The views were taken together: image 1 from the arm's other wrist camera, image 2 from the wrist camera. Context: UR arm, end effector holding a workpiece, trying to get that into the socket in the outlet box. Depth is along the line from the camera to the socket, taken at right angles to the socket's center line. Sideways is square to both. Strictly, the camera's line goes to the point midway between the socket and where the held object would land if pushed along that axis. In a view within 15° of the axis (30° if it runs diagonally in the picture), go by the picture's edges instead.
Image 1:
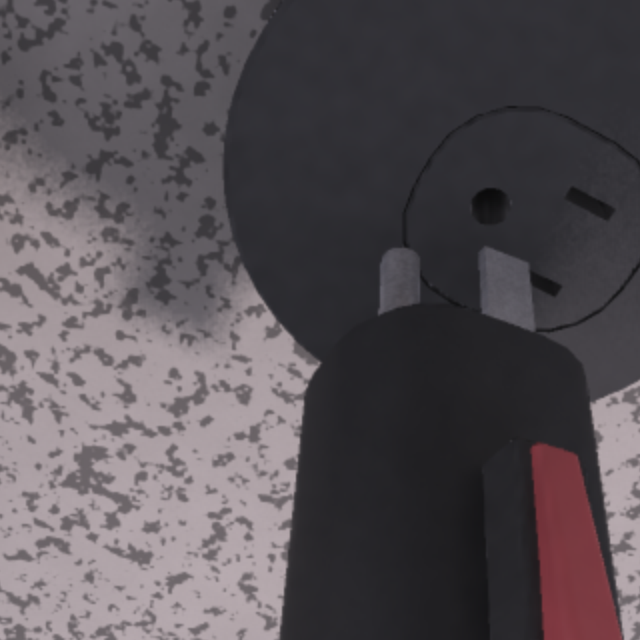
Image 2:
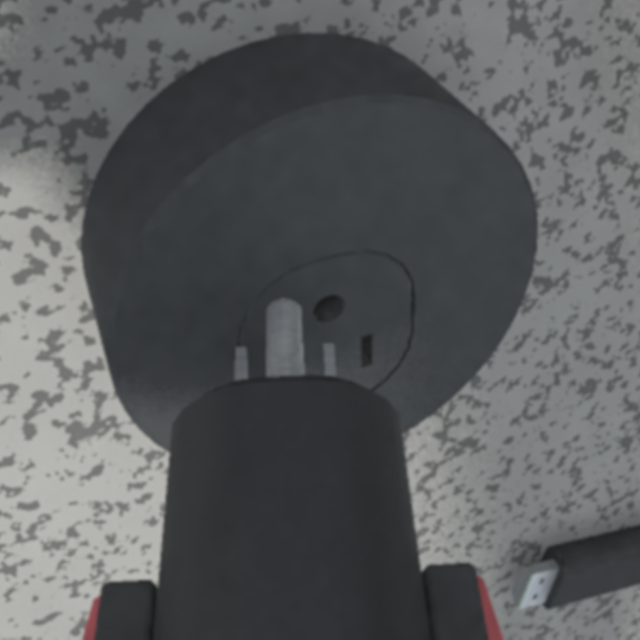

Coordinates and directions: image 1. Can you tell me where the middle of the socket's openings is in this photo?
[529, 226]
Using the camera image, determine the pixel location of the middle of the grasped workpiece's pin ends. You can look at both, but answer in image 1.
[442, 272]
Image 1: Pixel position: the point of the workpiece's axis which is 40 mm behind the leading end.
[447, 576]
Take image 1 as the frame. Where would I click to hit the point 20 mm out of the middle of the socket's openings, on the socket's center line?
[549, 301]
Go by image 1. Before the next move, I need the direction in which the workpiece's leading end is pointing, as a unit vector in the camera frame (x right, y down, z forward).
[0.01, -0.75, 0.66]
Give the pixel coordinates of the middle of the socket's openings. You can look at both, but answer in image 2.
[329, 337]
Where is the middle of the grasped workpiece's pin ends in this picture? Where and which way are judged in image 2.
[284, 334]
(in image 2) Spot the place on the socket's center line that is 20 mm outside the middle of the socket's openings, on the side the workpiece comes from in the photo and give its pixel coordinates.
[383, 428]
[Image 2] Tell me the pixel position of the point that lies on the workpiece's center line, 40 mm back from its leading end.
[291, 624]
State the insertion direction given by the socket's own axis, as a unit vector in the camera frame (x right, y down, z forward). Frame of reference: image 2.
[-0.37, -0.47, 0.80]
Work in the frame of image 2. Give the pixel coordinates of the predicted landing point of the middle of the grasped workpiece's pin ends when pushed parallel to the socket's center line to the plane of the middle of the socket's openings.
[273, 312]
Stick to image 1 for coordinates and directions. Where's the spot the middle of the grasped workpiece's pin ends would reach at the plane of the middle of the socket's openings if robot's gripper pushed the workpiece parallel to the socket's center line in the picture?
[441, 254]
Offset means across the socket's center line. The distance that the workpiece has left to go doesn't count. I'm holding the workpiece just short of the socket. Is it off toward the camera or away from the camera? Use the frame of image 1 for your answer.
It's off away from the camera.
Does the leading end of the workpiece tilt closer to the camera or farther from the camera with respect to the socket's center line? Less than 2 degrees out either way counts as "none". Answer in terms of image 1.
closer
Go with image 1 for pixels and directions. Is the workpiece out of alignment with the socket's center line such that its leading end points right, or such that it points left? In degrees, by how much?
right, 4 degrees
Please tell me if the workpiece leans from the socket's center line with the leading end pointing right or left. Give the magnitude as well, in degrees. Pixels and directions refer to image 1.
right, 4 degrees
